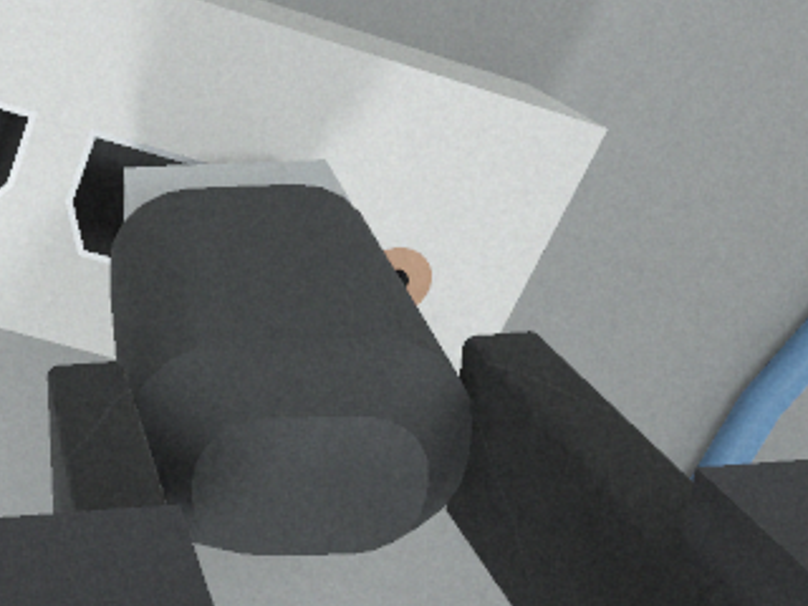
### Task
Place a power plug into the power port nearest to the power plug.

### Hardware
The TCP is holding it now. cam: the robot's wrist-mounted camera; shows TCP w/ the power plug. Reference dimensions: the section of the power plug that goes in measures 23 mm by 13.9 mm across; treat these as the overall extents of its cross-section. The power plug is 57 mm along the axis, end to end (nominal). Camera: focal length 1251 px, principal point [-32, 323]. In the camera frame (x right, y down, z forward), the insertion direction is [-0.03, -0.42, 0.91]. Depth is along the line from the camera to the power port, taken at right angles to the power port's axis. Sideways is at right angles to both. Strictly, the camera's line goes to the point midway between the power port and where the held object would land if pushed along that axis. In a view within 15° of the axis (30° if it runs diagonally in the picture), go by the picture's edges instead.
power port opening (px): [164, 215]
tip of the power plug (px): [222, 219]
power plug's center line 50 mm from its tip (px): [293, 441]
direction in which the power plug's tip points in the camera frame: [0.06, -0.44, 0.90]
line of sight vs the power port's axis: 22°
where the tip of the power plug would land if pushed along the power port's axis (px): [203, 189]
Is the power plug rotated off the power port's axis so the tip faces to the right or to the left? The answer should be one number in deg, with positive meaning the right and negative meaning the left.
5
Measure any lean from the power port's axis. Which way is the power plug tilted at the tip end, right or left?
Right
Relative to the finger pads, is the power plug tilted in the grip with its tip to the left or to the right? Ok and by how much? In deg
right, 5°
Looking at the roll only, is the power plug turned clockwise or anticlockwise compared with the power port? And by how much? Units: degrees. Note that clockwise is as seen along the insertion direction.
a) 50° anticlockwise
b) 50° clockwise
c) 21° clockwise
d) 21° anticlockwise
d
